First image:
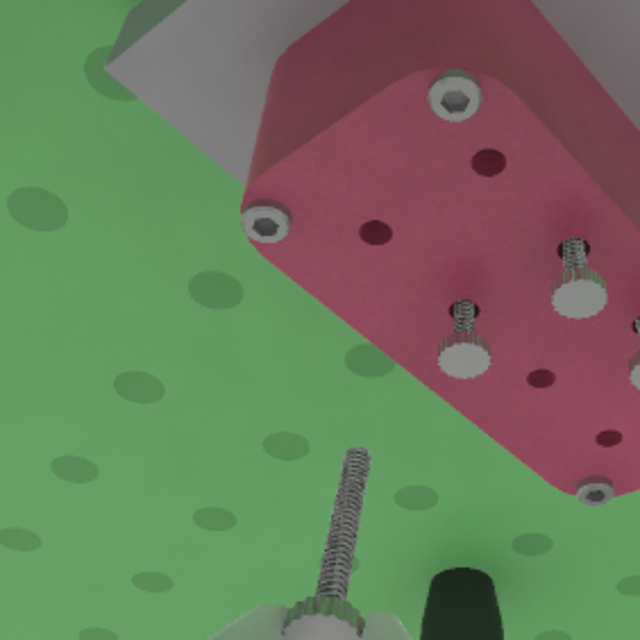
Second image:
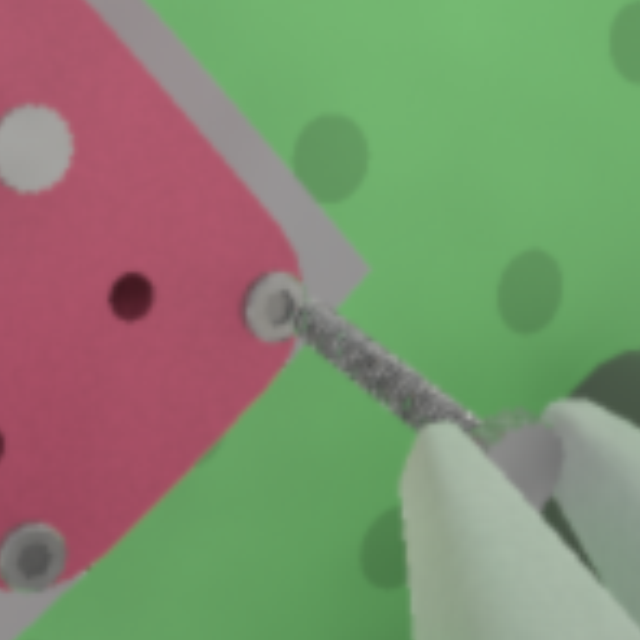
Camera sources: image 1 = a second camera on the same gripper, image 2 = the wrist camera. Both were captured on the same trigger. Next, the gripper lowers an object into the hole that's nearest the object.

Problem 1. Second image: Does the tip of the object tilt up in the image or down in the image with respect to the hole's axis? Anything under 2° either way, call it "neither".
up

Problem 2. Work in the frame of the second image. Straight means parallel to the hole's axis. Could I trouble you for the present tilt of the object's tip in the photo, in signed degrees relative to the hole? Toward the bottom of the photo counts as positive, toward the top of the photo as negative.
-14°

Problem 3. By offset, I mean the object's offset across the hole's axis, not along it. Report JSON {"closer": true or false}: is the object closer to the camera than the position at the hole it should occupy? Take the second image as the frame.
{"closer": true}

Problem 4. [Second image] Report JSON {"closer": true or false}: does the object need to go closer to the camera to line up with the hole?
{"closer": false}

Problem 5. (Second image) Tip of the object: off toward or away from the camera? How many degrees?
Toward, 8°

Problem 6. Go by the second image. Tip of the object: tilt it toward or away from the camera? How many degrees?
Away, 8°

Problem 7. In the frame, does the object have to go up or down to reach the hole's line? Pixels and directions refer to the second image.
It has to go down in the frame.

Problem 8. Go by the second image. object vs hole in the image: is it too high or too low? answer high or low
high
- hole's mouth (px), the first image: x=375, y=233
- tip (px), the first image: x=358, y=456
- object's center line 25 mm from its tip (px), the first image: x=323, y=633
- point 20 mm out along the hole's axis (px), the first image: x=366, y=345
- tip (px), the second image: x=307, y=317
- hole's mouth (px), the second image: x=131, y=296
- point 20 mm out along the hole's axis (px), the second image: x=223, y=323
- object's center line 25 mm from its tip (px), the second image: x=505, y=470
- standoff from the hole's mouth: 34 mm
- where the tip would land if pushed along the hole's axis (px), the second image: x=132, y=273
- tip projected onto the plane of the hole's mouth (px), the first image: x=375, y=244
